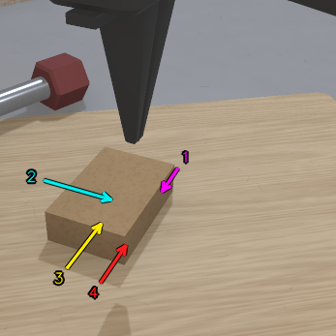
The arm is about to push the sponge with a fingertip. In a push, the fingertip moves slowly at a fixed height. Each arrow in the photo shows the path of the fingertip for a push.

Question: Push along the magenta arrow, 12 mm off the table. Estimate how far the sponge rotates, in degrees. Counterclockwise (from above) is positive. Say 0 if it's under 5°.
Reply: -12
